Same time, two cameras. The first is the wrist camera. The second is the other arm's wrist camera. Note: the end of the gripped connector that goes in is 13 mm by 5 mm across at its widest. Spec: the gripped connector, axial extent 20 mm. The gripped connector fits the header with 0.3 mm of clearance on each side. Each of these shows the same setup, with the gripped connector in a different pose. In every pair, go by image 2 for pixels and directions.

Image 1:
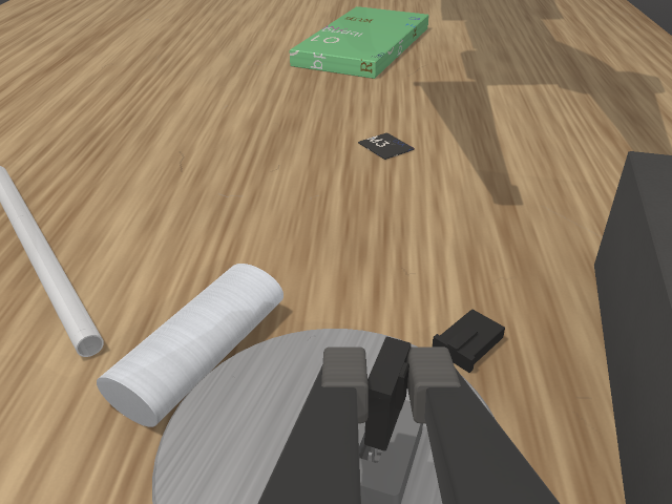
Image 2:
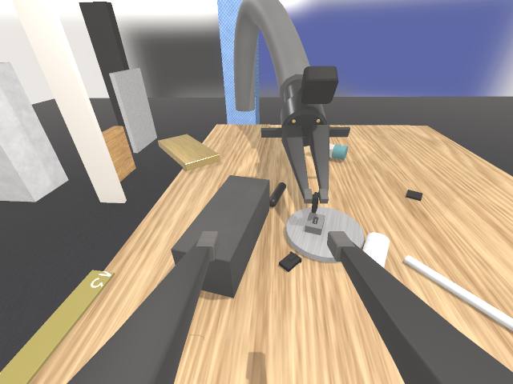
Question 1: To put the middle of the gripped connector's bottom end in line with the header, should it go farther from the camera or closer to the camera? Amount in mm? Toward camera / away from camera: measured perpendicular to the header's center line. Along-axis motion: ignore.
4.5 mm closer
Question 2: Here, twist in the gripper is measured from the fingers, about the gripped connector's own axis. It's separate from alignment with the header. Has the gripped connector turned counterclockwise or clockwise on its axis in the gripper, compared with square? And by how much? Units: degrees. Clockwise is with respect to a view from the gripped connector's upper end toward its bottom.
20° clockwise
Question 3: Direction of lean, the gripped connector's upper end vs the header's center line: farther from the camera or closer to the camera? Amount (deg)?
2° farther

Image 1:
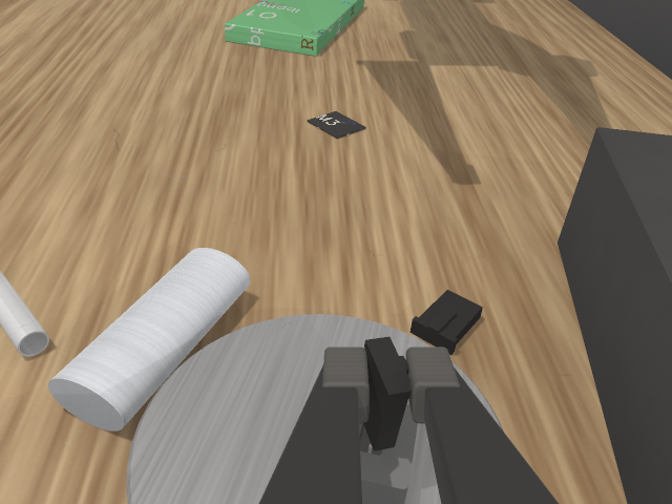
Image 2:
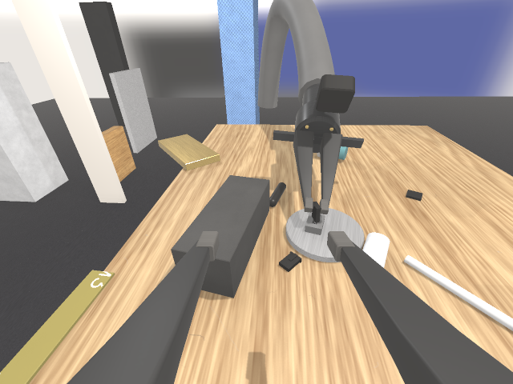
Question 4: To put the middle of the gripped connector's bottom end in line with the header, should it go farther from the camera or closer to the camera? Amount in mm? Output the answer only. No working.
0.2 mm closer
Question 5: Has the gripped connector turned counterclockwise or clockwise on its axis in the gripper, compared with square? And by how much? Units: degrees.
17° counterclockwise
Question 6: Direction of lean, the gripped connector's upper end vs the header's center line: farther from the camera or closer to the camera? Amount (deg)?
1° farther
